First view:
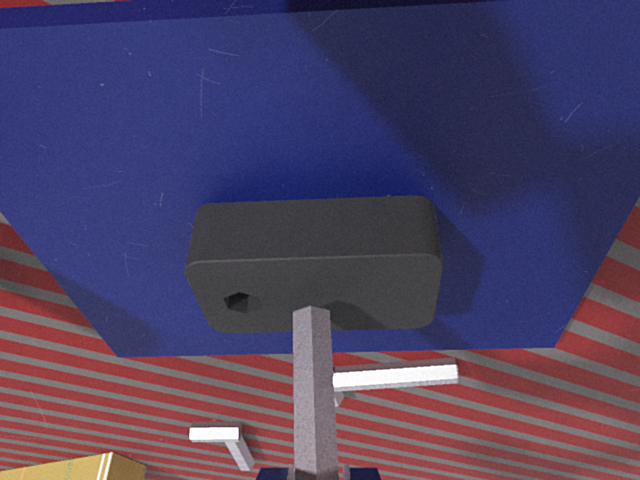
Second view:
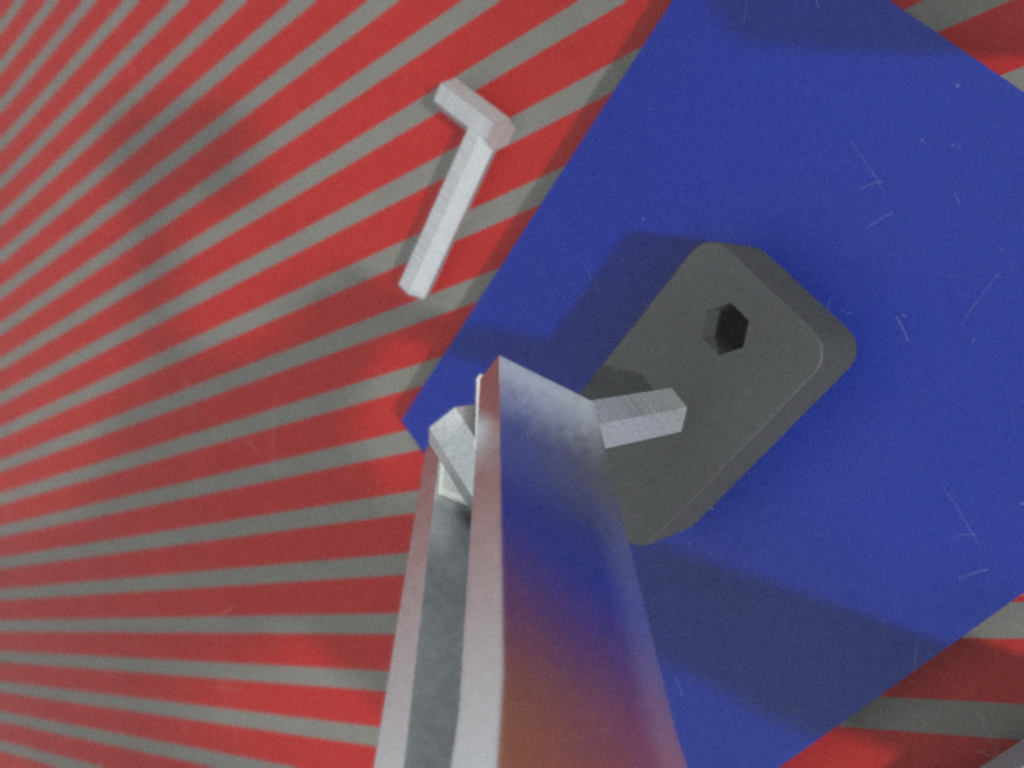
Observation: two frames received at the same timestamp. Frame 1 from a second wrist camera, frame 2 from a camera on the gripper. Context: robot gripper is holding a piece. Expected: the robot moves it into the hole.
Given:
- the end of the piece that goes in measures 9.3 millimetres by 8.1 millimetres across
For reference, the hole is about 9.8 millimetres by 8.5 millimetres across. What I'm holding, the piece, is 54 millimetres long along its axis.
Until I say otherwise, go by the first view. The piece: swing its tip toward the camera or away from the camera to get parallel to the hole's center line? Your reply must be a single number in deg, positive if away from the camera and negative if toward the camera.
1
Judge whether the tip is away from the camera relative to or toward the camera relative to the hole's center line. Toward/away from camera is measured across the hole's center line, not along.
toward
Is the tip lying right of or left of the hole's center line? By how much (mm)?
16 mm right
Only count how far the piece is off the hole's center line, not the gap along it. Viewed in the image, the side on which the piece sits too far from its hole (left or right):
Right
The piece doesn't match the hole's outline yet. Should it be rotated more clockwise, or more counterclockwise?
It should be rotated more counterclockwise.
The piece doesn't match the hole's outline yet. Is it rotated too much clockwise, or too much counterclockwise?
It's rotated too much clockwise.
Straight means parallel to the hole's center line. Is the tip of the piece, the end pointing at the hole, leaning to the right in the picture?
No
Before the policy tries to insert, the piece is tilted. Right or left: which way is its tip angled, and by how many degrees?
Left, 3 degrees
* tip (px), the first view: [311, 314]
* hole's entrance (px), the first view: [243, 303]
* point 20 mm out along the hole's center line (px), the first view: [234, 383]
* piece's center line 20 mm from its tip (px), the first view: [314, 401]
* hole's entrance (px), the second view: [724, 328]
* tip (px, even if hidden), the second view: [667, 411]
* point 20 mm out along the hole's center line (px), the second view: [668, 331]
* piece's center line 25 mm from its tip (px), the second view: [581, 427]
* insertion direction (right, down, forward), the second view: [0.65, -0.07, 0.75]
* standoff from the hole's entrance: 6 mm
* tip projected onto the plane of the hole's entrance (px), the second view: [683, 408]
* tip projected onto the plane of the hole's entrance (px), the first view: [312, 291]
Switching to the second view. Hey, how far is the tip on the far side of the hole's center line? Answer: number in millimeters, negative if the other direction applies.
10
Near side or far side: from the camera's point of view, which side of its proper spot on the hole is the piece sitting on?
Far side
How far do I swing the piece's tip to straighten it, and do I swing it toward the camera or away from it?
3°, away from the camera
